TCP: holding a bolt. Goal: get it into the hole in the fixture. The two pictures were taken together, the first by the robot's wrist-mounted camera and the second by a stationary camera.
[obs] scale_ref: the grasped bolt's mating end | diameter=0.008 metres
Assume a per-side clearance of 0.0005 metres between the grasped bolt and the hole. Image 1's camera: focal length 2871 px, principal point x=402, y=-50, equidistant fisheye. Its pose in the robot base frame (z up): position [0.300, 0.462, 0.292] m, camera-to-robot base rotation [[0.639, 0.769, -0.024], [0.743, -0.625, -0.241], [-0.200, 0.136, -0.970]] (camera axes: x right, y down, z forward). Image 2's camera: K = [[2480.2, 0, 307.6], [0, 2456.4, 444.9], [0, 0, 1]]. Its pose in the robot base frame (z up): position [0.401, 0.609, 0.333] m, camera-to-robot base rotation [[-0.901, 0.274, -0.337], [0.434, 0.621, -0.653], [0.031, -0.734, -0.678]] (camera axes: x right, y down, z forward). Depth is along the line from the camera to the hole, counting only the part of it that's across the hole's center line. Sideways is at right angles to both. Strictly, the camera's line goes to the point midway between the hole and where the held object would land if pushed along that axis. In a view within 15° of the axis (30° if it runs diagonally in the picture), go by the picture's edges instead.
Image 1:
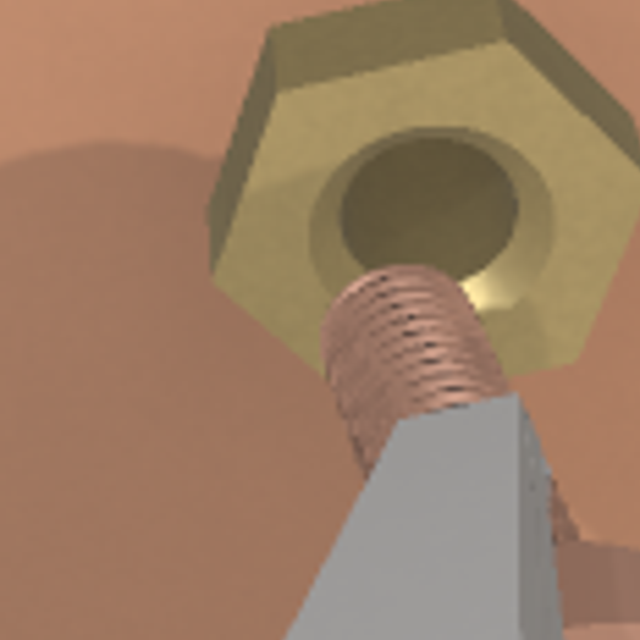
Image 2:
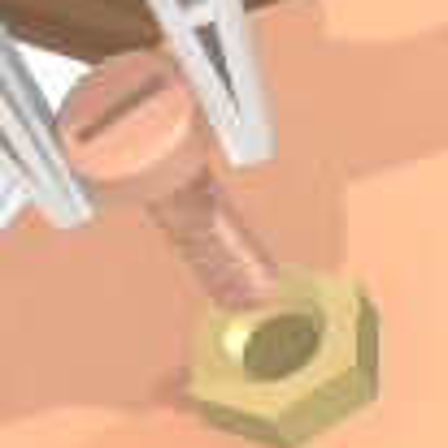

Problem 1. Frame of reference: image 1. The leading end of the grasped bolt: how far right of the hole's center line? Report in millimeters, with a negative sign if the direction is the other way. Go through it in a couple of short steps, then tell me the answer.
Tip at x=396, y=331, hole at x=432, y=232
Gap along the axis ≈ 6.9 mm
Pushed straight in, it lands at x=383, y=252
Its miss has a component of 51.2 px left
Scale that way ≈ 19.97 px/mm
Offset = 51.2 / 19.97 = 2.6 mm
=> -2.6
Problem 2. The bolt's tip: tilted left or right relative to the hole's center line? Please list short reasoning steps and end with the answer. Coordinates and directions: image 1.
Tip at x=396, y=331
10 mm back along its center line: x=442, y=444
If it were straight, that would be at x=416, y=455
The difference has a component of 27.3 px right
At about 22.14 px/mm, that's 27.3 / 22.14 = 1.2 mm
Its rear end leans asin(1.2 / 10) = 7° that way, so its tip points left
=> left
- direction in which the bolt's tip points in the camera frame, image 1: [-0.21, -0.40, 0.89]
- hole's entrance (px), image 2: x=274, y=337
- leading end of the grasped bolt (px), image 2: x=247, y=283
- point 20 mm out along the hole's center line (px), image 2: x=204, y=228
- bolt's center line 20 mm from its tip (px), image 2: x=178, y=187
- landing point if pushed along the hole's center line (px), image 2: x=270, y=320
